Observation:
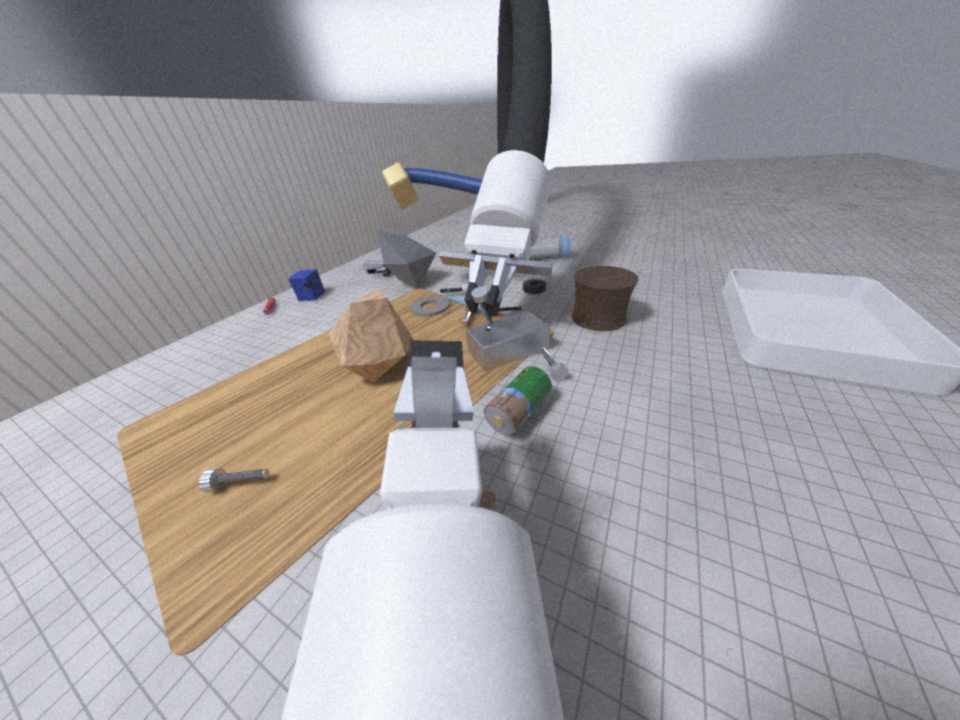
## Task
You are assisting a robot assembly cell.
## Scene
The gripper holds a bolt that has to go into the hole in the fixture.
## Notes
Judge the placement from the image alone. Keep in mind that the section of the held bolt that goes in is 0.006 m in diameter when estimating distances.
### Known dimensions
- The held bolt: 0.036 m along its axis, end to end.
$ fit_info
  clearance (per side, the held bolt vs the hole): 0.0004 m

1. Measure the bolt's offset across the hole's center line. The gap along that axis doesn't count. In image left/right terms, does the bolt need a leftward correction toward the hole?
Yes

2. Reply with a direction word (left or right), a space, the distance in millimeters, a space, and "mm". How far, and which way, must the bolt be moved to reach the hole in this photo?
left 2.3 mm

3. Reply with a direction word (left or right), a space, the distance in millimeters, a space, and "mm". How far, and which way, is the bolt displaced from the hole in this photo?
right 2.3 mm

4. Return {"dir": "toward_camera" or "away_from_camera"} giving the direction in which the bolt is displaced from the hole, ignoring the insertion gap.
{"dir": "away_from_camera"}

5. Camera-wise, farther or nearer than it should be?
Farther

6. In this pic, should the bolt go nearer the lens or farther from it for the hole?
Nearer

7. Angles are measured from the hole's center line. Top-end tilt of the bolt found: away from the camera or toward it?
The top end is tilted 11.7° toward the camera.

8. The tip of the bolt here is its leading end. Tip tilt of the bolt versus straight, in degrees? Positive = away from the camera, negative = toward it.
+11.7°

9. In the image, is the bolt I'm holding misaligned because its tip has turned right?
Yes

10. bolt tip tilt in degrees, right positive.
10.9

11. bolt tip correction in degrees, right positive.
-10.9
